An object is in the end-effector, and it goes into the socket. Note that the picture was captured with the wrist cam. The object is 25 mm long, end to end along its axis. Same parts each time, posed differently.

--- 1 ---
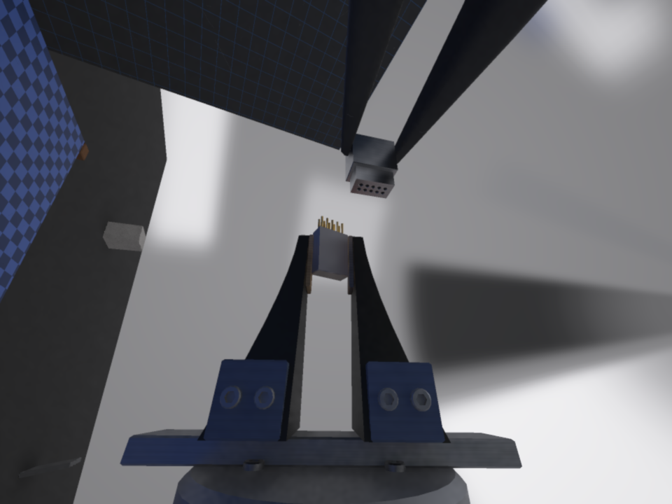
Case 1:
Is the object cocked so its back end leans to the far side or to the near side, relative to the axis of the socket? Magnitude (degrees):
0°
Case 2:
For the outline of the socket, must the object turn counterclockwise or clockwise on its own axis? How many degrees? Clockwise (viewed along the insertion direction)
Counterclockwise, 19°
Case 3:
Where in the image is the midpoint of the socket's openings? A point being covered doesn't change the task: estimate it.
(372, 189)
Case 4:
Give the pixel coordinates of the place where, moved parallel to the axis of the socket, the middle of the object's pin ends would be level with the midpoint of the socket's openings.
(331, 207)

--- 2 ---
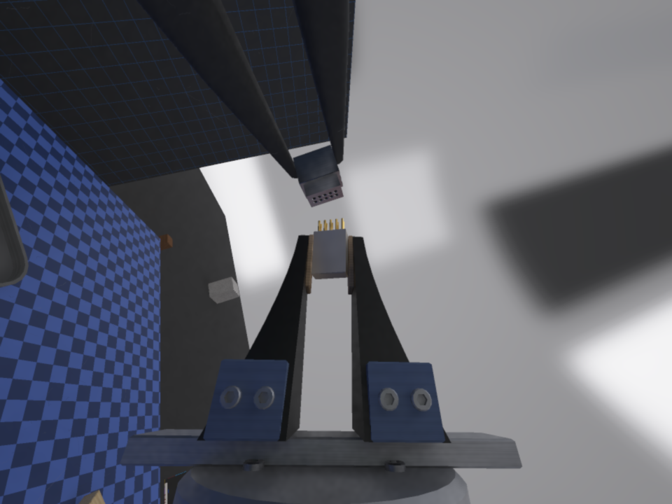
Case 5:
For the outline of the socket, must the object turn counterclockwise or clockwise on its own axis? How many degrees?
Clockwise, 1°
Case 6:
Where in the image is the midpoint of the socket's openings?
(325, 196)
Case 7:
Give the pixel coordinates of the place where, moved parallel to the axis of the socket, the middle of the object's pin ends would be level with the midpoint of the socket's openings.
(324, 199)

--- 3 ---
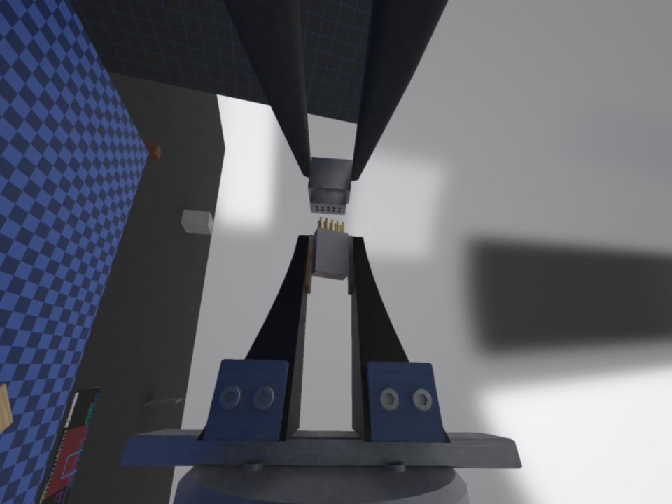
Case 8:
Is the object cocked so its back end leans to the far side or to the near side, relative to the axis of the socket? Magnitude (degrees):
Near side, 6°
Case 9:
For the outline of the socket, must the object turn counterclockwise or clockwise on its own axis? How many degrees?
Counterclockwise, 19°
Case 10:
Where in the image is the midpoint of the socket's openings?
(328, 209)
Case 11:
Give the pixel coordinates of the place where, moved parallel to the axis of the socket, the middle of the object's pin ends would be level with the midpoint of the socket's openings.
(332, 207)

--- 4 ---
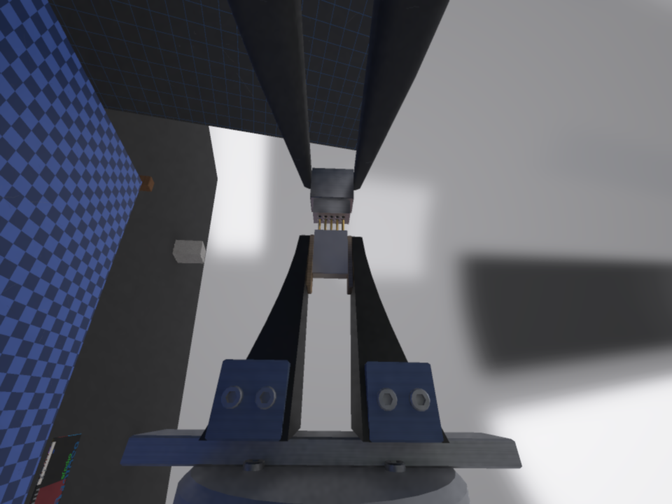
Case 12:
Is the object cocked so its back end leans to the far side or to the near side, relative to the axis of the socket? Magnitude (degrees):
0°
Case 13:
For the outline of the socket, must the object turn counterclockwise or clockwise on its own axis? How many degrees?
0°
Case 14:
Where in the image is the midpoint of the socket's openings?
(331, 218)
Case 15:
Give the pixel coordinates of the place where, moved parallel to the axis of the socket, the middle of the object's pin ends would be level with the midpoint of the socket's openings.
(331, 218)
